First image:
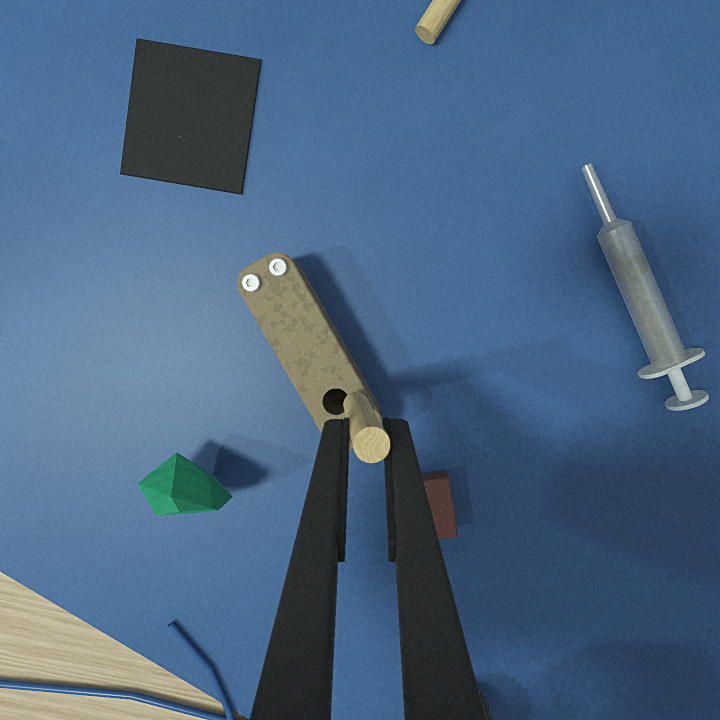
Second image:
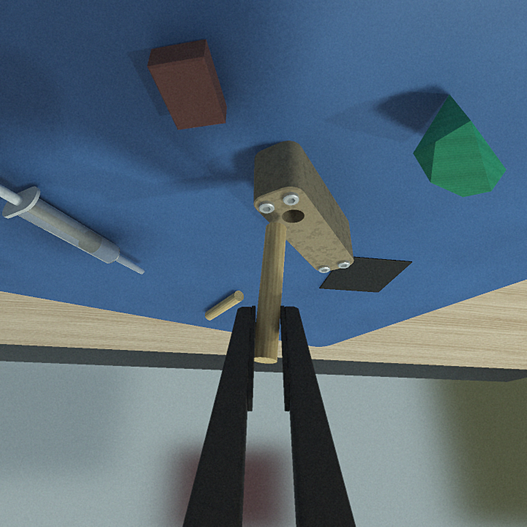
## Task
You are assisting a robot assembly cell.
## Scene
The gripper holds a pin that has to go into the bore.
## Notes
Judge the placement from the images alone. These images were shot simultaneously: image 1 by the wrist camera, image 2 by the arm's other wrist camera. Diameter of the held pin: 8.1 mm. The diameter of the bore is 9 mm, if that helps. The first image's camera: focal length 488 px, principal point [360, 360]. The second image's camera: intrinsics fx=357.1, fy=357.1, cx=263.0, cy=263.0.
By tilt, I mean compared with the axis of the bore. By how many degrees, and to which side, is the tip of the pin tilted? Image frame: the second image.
5° to the right
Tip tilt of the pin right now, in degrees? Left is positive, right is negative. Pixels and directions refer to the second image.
-5°
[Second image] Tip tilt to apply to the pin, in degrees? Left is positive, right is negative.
+5°
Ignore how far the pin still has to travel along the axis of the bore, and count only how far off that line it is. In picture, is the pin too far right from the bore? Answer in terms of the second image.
No
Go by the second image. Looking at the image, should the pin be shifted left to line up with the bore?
No
